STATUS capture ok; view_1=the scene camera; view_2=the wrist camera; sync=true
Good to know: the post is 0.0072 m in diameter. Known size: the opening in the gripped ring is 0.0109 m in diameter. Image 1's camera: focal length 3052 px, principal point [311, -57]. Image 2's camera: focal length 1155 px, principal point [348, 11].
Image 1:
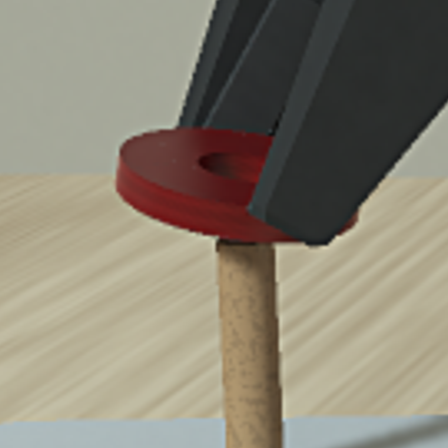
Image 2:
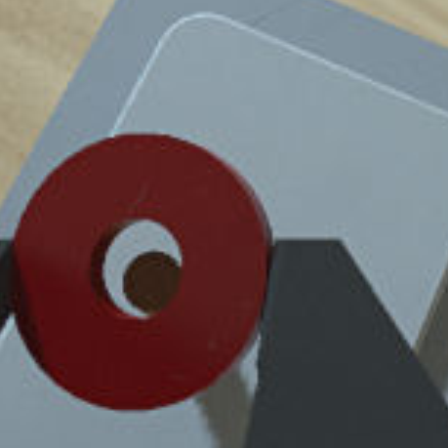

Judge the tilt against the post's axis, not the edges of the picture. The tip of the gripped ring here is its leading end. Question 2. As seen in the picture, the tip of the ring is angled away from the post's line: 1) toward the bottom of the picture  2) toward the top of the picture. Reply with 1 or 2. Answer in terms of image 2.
2
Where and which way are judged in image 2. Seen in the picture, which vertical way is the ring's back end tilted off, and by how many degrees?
Down, 8°
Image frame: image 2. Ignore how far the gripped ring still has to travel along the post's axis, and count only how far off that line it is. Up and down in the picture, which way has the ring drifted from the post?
Up
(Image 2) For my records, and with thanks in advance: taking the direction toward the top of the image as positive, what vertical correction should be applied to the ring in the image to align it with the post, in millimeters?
-0.8 mm
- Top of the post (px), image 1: [245, 239]
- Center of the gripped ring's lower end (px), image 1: [236, 201]
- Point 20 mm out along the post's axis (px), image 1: [237, 79]
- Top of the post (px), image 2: [152, 281]
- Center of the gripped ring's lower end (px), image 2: [149, 268]
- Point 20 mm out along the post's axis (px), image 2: [121, 254]
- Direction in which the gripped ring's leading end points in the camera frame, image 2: [0.18, 0.21, 0.96]
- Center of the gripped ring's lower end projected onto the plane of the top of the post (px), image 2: [155, 274]
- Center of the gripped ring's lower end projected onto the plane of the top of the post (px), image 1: [238, 240]
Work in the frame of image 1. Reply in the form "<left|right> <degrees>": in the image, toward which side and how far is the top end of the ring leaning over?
right 11
